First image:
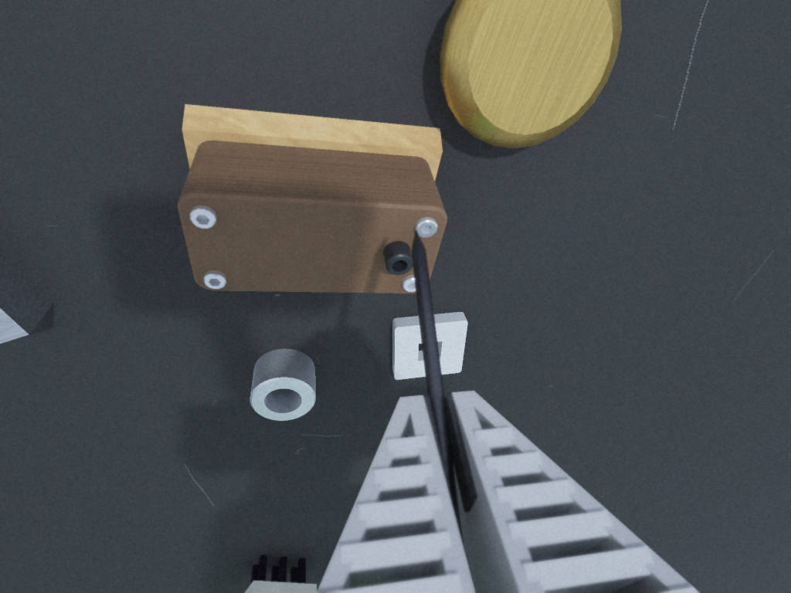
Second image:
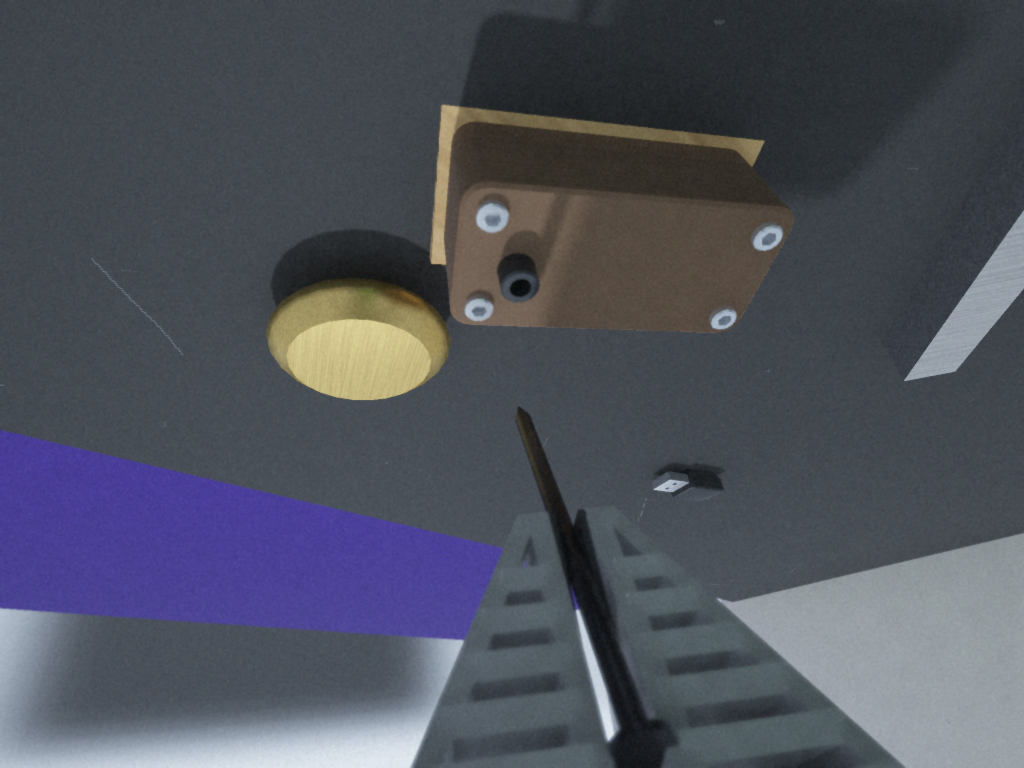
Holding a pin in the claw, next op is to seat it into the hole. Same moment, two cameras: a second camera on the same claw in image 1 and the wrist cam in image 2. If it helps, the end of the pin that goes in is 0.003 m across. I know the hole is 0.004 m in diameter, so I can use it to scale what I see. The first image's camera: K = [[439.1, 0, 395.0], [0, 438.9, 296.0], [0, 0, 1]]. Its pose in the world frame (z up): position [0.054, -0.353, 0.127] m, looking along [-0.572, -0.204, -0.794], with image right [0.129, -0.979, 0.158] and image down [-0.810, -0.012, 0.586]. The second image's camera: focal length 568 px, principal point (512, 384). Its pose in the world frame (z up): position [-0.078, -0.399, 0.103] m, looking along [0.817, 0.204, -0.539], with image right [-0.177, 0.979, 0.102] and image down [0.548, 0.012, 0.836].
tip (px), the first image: (416, 231)
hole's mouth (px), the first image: (399, 266)
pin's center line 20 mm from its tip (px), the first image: (427, 322)
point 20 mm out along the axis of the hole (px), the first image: (412, 326)
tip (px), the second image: (518, 407)
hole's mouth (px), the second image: (520, 288)
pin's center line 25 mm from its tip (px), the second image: (546, 484)
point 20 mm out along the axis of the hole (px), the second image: (538, 366)
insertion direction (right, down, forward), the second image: [-0.13, -0.72, 0.68]
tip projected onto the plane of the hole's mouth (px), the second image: (511, 366)
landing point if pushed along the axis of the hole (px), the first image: (408, 200)
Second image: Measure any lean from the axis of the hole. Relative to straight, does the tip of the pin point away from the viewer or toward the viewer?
away
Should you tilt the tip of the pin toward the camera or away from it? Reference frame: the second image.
toward
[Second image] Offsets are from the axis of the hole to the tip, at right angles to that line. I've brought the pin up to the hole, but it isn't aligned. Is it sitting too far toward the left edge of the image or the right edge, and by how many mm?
The left edge, 4.8 mm
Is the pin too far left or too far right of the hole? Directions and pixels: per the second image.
left
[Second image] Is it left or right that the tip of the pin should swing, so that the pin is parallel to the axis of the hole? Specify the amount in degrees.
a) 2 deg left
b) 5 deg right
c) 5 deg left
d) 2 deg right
b
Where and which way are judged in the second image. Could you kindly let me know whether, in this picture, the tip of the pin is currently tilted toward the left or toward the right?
The tip is tilted toward the left.
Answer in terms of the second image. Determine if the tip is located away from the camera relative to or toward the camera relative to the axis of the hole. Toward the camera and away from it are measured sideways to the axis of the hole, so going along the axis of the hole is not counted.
away
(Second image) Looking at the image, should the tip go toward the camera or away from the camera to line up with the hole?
toward
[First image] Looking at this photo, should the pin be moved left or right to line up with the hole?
It should be moved left.
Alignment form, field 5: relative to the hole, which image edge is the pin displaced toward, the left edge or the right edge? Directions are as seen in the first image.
Right edge
